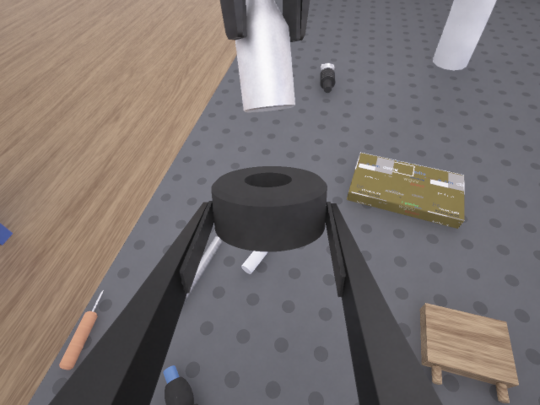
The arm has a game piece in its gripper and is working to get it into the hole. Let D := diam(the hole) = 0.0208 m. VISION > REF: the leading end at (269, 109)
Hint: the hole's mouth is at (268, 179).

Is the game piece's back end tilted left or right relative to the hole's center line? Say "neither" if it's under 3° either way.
left

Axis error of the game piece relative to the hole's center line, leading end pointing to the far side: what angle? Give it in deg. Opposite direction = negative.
-9

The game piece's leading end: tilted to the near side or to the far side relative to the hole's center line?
near side
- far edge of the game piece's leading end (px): (269, 110)

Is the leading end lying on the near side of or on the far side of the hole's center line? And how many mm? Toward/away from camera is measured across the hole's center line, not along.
near side, 2 mm
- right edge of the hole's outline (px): (291, 179)
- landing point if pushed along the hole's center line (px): (270, 180)
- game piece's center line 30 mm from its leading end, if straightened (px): (268, 22)
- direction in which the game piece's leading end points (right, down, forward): [0.11, 0.97, 0.23]

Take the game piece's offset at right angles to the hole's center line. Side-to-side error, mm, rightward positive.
1 mm

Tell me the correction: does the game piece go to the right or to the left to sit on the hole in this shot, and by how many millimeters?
To the left, 1 millimeter
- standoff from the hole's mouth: 29 mm
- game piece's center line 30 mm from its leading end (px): (261, 26)
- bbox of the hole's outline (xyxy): [244, 172, 291, 187]
